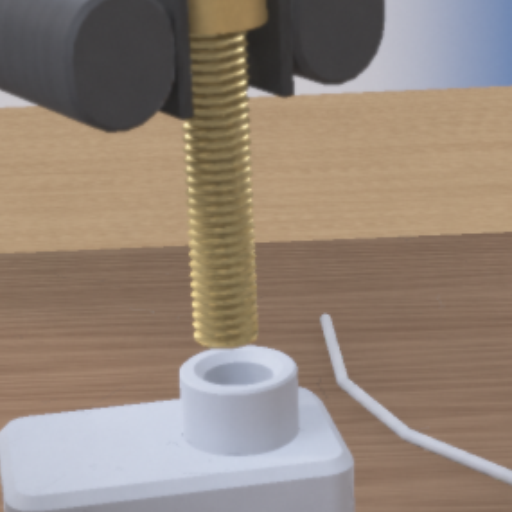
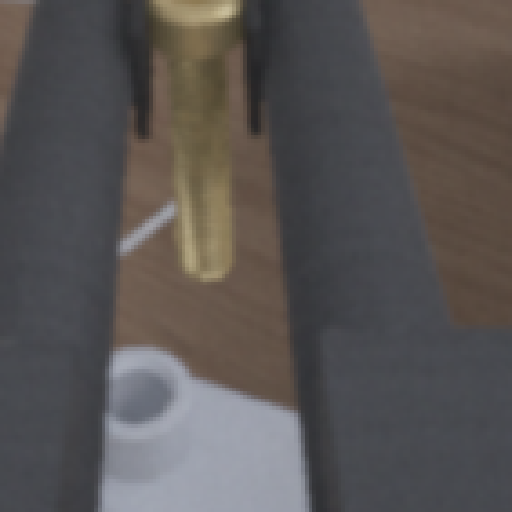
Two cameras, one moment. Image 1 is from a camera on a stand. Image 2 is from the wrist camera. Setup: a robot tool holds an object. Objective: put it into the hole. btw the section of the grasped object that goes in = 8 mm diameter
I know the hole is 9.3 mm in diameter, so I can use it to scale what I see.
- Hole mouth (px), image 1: [238, 367]
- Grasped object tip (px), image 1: [226, 337]
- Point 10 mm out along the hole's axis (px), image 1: [235, 296]
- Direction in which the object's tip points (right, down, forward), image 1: [0.02, 0.91, 0.40]
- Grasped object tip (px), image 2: [205, 261]
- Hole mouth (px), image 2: [136, 389]
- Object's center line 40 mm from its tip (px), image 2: [195, 20]
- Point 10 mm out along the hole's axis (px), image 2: [131, 337]
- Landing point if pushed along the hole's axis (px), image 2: [207, 317]
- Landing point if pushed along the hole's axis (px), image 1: [230, 420]
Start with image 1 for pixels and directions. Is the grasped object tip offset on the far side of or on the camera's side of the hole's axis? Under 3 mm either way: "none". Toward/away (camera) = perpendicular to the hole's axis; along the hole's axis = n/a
Camera's side
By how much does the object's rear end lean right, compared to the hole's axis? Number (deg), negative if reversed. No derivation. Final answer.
0
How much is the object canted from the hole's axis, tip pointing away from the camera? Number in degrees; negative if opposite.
0
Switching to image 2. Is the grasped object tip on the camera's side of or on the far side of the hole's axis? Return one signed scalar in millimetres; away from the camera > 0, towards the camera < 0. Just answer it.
12.2
